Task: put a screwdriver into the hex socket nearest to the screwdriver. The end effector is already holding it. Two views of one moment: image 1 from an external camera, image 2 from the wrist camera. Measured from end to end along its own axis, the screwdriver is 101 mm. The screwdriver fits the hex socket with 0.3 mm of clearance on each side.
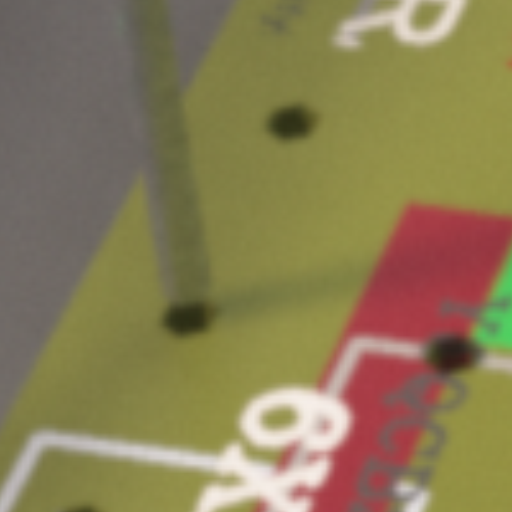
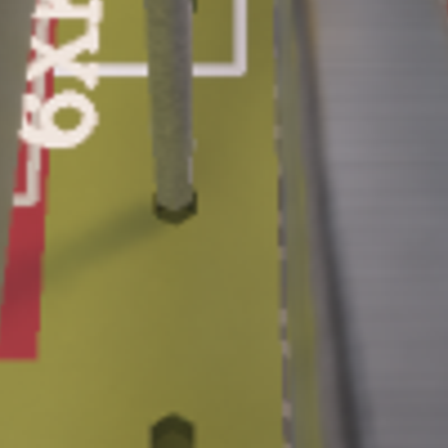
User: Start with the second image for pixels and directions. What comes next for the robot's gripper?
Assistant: It's lined up and straight, so slide it straight in.
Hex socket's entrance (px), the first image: (191, 315)
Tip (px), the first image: (188, 291)
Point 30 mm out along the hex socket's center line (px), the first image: (145, 42)
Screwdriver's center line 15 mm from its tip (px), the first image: (165, 155)
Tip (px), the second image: (174, 193)
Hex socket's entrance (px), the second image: (174, 203)
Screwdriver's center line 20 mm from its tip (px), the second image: (171, 98)
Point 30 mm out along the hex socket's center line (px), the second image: (169, 54)
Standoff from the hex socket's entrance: 0.26 cm
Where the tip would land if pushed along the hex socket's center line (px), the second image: (174, 205)
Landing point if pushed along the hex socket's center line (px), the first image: (191, 314)

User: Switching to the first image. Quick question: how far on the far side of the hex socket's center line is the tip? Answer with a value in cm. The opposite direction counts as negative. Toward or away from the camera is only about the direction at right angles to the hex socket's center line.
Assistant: 0.02
